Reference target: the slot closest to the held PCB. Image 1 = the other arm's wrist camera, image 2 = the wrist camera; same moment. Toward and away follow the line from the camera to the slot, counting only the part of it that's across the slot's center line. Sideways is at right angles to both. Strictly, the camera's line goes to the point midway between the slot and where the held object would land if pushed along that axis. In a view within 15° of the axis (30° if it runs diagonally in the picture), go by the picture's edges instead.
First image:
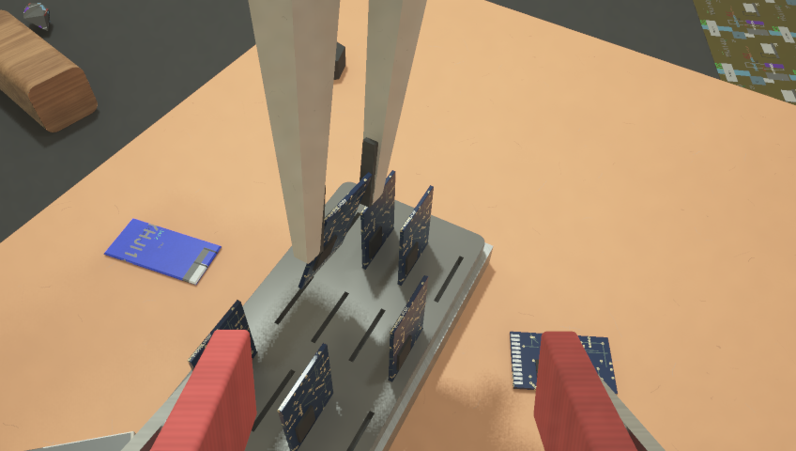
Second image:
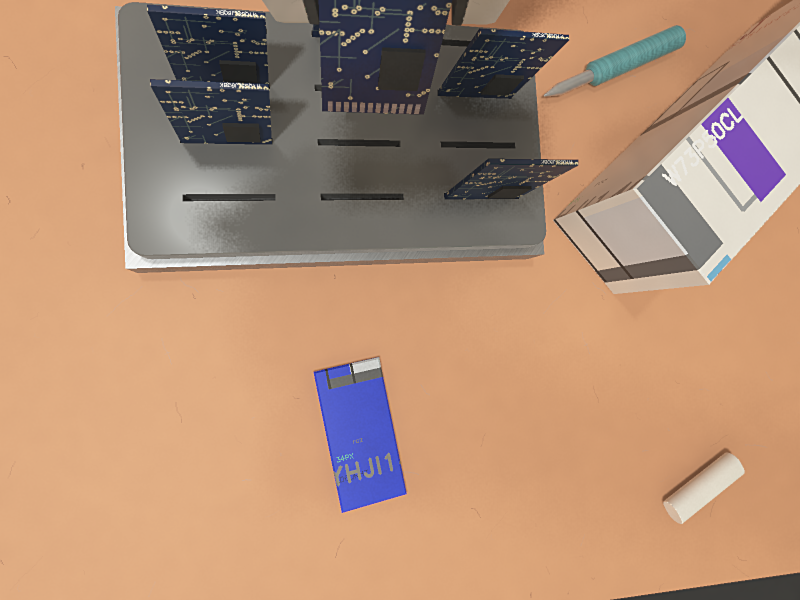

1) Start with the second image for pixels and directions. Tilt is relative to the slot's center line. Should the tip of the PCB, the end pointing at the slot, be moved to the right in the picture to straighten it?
No
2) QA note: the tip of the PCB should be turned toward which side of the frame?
Left
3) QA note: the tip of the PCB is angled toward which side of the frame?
Right
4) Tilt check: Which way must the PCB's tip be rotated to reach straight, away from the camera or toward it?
The tip must be rotated 12° away from the camera.
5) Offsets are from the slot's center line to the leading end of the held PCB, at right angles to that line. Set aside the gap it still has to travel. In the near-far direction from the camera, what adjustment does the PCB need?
Move it farther from the camera.
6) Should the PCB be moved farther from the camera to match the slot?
Yes
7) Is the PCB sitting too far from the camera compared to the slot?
No
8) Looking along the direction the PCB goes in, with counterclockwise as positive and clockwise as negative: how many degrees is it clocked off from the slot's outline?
-3°
